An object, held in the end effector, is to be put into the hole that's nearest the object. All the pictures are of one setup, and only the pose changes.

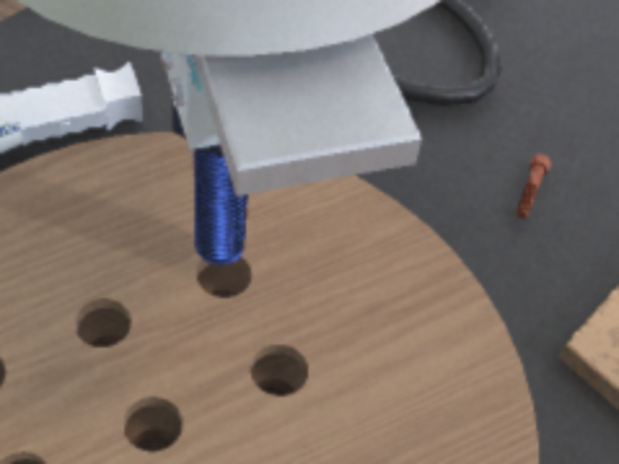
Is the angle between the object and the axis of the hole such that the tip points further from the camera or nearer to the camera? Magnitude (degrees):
Further, 0.4°
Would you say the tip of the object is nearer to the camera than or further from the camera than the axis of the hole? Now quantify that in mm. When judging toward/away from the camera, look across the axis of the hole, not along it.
Further, 3 mm
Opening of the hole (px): (224, 274)

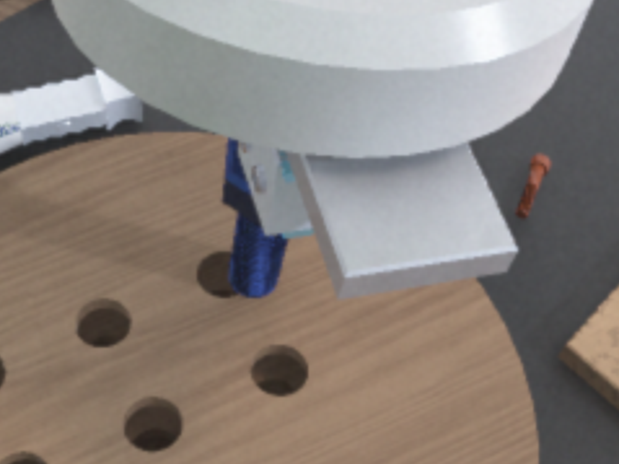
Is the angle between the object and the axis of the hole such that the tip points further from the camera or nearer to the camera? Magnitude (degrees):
Further, 8.9°
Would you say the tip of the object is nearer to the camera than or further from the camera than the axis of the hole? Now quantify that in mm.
Nearer, 1 mm
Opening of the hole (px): (224, 274)

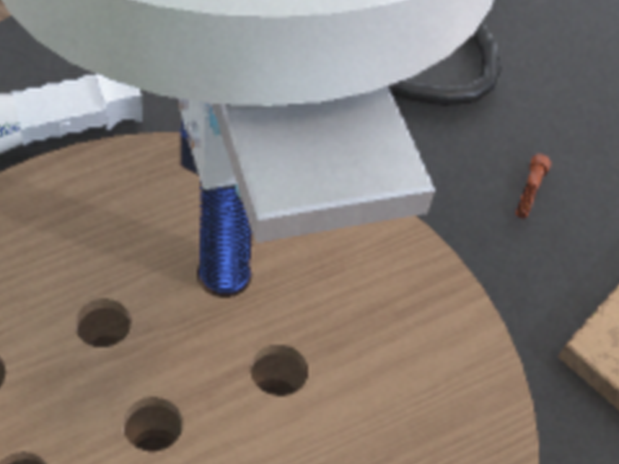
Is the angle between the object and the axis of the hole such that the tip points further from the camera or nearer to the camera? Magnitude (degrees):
0.0°
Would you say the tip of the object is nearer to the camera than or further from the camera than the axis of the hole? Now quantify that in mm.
0 mm
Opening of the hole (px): (224, 274)

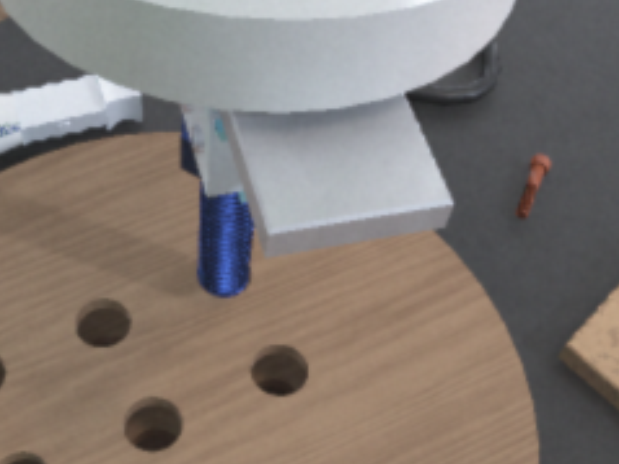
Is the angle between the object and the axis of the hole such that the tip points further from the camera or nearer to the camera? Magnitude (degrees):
Further, 0.6°
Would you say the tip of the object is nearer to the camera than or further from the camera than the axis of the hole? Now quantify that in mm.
Nearer, 4 mm
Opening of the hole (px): (224, 274)
